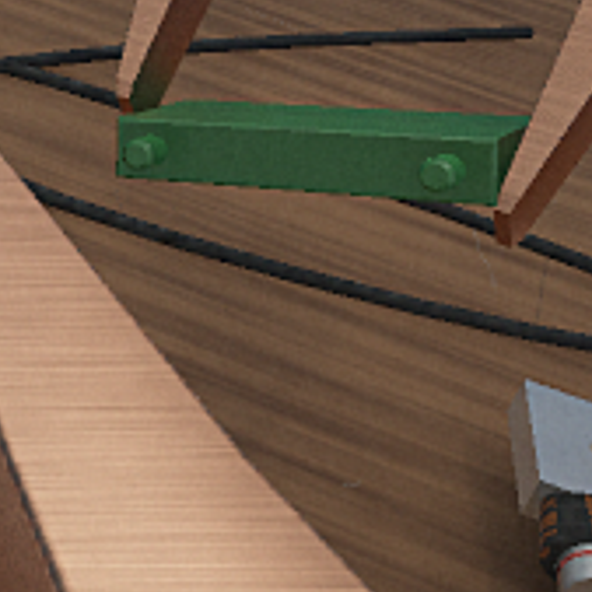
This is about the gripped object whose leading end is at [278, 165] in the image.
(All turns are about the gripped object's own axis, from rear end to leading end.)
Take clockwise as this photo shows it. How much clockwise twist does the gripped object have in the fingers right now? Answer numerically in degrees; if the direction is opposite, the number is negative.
-14
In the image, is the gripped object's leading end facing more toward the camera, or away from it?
toward
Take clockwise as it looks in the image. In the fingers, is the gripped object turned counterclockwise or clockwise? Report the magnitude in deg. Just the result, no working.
14 degrees counterclockwise
